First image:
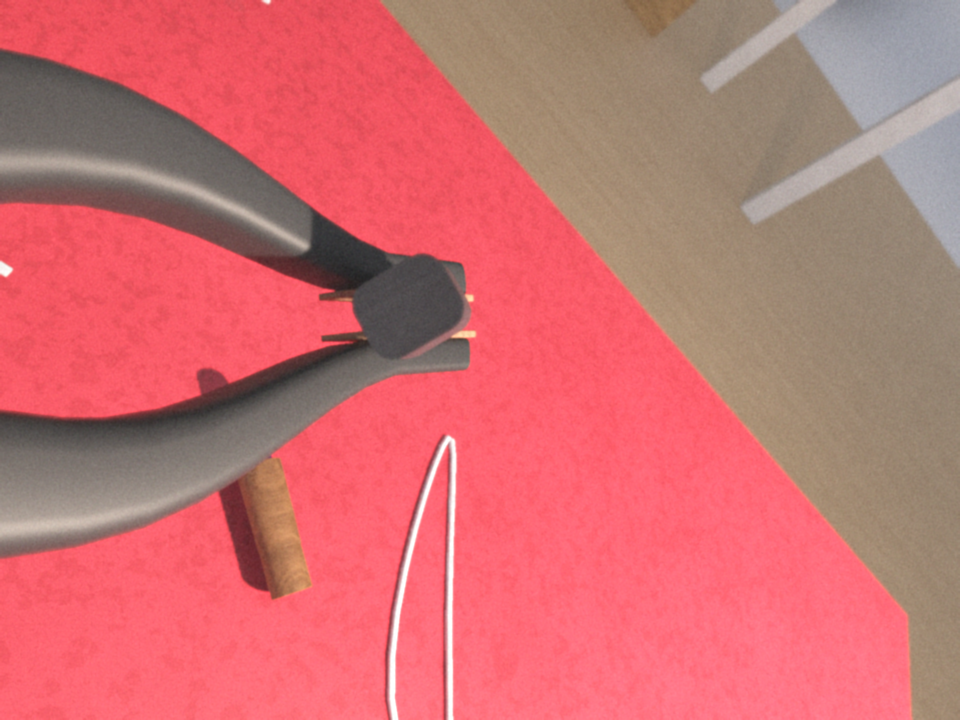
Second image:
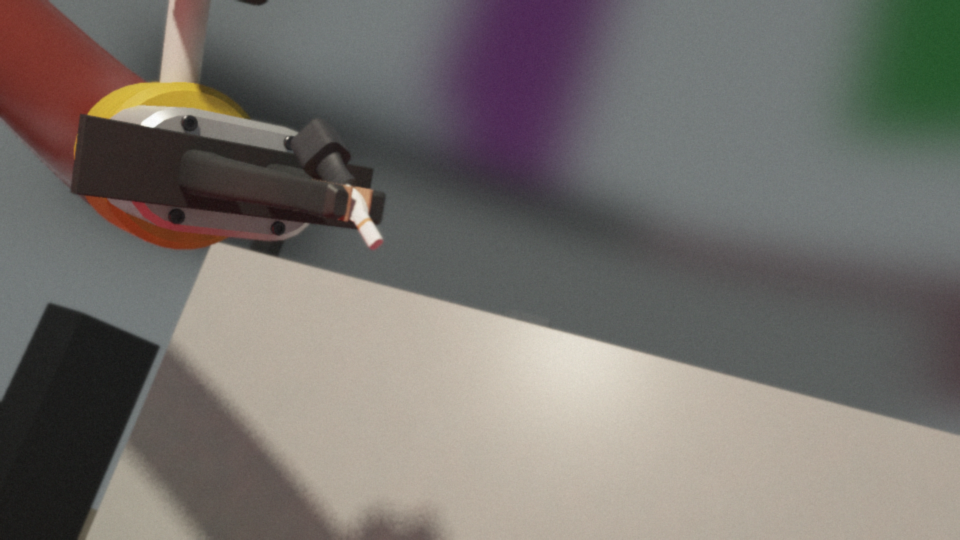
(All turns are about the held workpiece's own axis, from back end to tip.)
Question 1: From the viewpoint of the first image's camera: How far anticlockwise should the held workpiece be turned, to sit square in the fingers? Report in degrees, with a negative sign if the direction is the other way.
-26
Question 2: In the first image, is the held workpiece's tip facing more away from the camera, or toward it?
away
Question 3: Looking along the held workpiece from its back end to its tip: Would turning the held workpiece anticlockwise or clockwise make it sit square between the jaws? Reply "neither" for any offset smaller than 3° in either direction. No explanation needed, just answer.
clockwise
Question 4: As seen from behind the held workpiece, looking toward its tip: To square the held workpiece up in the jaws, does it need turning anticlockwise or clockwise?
clockwise
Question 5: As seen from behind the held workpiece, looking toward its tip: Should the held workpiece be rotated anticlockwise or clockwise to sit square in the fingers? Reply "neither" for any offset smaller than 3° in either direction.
clockwise
